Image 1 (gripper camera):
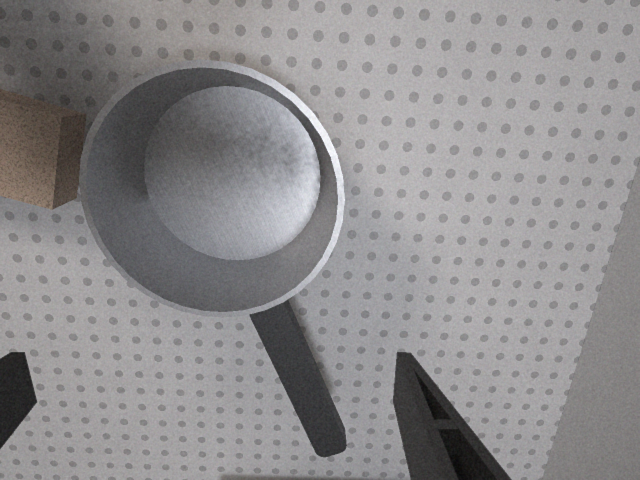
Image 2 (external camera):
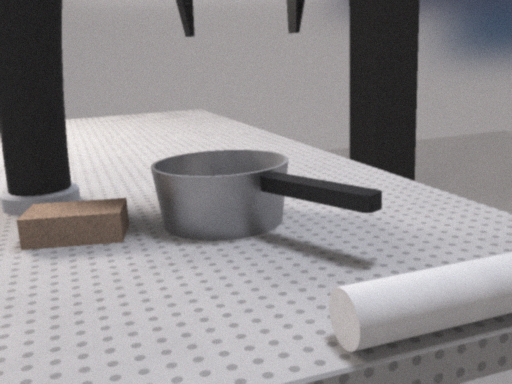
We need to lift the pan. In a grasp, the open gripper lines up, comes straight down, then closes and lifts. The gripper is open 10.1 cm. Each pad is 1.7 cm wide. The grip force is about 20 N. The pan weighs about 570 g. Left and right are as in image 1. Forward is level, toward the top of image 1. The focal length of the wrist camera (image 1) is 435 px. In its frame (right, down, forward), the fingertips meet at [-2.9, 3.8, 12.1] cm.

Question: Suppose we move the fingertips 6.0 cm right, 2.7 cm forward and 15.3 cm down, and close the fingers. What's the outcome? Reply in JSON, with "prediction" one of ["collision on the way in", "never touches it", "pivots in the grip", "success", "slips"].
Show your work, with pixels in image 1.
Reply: Open fingertips: [282, 174] and [452, 175]
Their height above the table: 3.2 cm
Way in: clear.
The fingers overlap it by 3.1 cm from their tips.
Width at the pads: 0.8 cm
Once gripped, the pads press on it about 10° from head-on.
Weight: about 570 g
Center of mass: [232, 196], 6.4 cm horizontally from the middle of where it's gripped
The pads can hold that.
Answer: {"prediction": "success"}
